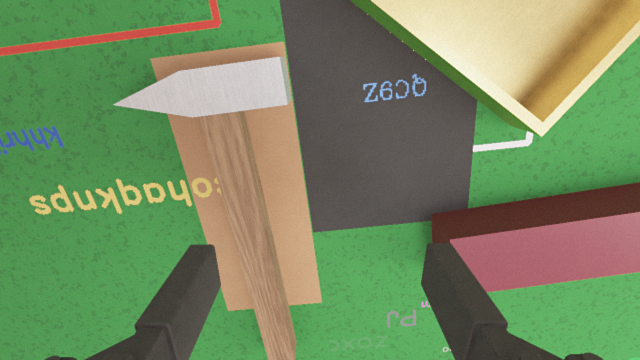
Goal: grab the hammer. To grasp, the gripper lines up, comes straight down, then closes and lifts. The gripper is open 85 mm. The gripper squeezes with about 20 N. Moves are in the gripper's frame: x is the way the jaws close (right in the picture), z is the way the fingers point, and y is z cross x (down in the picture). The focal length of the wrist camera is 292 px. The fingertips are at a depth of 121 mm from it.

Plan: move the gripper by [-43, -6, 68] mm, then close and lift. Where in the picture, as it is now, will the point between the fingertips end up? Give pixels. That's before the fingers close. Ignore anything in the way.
[251, 186]

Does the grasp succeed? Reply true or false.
true

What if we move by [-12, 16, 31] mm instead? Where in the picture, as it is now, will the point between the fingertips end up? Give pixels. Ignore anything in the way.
[297, 251]

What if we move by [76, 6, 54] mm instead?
[448, 213]
